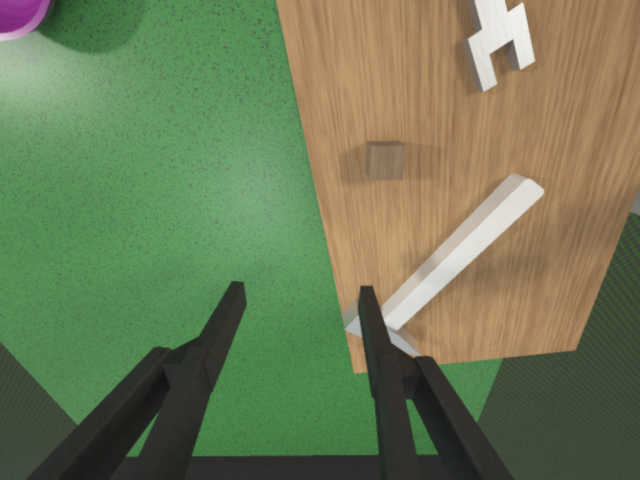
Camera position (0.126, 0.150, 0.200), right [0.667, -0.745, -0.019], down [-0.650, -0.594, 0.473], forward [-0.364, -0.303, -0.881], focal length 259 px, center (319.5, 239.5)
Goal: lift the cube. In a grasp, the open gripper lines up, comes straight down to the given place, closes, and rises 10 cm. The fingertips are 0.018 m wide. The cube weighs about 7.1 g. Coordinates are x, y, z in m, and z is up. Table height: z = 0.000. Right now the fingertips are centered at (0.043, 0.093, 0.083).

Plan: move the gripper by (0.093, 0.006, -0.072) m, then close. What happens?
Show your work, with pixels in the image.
Open fingertips: (342, 143) and (438, 146)
Their height above the table: 0.011 m
Way in: clear.
The fingers overlap it by 0.011 m from their tips.
Width at the pads: 0.022 m
Once gripped, the pads press on it head-on.
Weight: about 7.1 g
Center of mass: (384, 160), 0.008 m horizontally from the middle of where it's gripped
The pads can hold that.
Answer: It's held firmly, and lifts cleanly.

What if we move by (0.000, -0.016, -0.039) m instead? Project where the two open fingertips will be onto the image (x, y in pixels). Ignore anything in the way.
(278, 270) and (368, 273)

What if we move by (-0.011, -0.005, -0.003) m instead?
(243, 305) and (350, 308)
